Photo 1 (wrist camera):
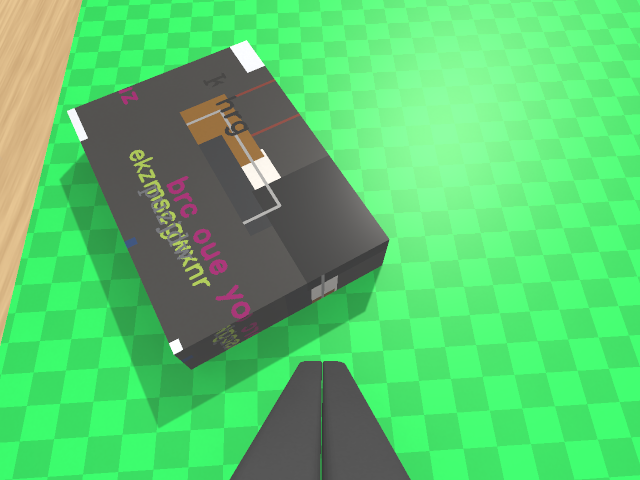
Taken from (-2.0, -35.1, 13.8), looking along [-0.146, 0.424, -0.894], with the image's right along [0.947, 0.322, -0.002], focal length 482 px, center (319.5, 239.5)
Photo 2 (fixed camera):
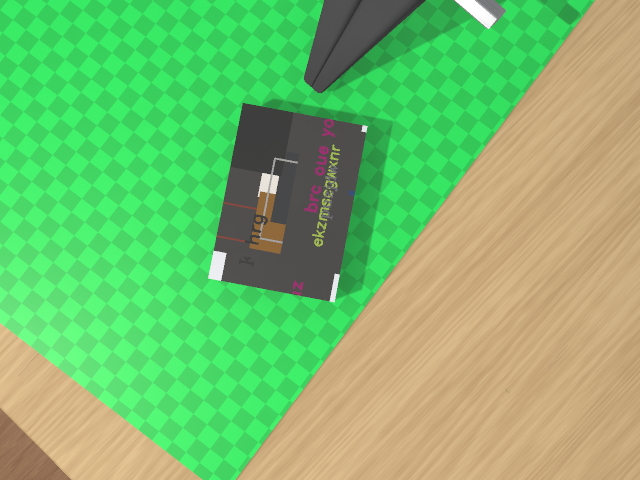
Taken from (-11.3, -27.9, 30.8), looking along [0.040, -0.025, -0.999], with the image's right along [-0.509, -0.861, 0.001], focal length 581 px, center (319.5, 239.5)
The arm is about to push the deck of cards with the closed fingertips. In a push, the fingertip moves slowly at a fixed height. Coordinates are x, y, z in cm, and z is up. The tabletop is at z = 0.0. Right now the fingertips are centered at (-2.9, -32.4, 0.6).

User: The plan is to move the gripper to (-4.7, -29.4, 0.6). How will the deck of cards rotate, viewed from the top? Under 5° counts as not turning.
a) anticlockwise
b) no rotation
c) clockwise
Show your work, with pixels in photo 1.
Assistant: The push goes from (322, 366) to (297, 250).
In photo 1, it goes mostly up.
The center of mass is at (222, 187). Projected to the push's height, it's at (223, 192).
The push's line passes right of the center of mass.
Pushing up, right of the center of mass, turns it counterclockwise.
Answer: a
